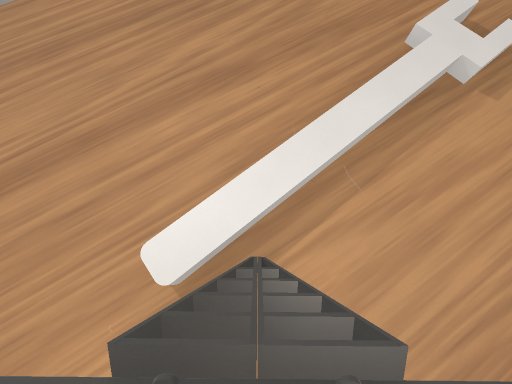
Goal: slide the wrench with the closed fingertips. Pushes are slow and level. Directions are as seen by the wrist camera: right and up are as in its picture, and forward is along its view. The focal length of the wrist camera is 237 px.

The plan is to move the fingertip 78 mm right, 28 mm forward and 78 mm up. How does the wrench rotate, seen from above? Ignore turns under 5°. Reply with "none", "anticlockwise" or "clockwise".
none
